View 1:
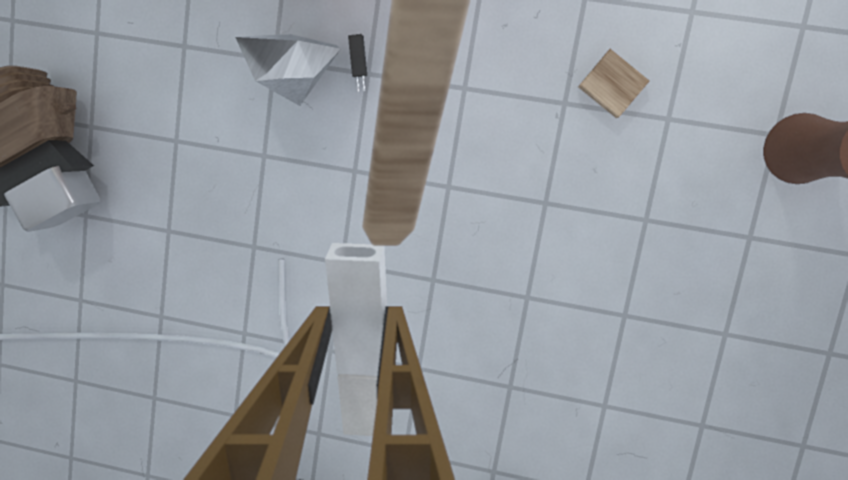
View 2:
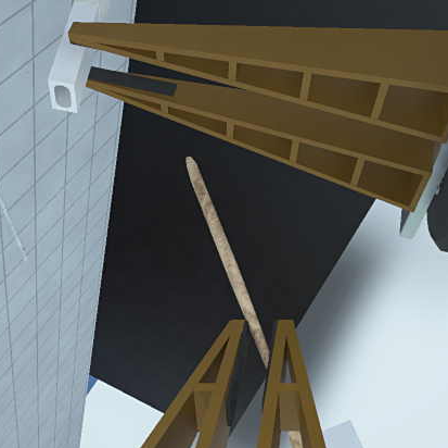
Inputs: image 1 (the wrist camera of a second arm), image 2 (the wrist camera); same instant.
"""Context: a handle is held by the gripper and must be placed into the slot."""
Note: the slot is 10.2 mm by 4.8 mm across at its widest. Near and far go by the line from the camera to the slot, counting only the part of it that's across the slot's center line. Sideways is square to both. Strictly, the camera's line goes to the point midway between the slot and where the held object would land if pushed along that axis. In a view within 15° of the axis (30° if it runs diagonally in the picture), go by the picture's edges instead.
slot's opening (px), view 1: [355, 251]
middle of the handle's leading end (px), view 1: [385, 241]
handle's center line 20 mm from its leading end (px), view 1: [402, 152]
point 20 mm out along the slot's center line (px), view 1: [349, 176]
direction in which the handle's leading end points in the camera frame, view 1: [-0.16, 0.59, 0.79]
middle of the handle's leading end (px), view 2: [189, 162]
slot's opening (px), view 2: [62, 96]
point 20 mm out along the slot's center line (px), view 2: [47, 146]
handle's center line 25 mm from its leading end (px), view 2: [214, 224]
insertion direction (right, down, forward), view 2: [0.04, -0.87, 0.50]
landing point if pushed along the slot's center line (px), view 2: [202, 90]
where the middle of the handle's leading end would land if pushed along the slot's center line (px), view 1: [392, 375]
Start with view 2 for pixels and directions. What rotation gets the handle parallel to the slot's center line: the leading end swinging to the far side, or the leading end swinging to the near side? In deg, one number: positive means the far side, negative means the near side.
-16.1
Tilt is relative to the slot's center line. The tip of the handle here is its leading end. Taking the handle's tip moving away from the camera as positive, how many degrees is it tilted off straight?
16.1°
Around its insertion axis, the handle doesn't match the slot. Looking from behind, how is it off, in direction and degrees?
Counter-clockwise by 14.7°
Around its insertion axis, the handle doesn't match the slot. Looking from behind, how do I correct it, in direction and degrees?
Clockwise by 14.7°
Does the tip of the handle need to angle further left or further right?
Further right
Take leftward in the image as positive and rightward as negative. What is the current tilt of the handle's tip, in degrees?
19.5°
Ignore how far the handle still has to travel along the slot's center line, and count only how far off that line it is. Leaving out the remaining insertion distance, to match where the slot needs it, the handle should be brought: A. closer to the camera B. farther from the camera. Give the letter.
B
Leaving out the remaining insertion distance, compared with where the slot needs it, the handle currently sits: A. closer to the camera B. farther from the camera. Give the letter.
A
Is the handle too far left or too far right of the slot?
right
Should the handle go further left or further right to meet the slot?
left
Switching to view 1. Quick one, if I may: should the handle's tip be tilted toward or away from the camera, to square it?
Toward
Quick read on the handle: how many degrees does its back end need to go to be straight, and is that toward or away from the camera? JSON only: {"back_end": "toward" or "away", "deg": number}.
{"back_end": "away", "deg": 24.1}
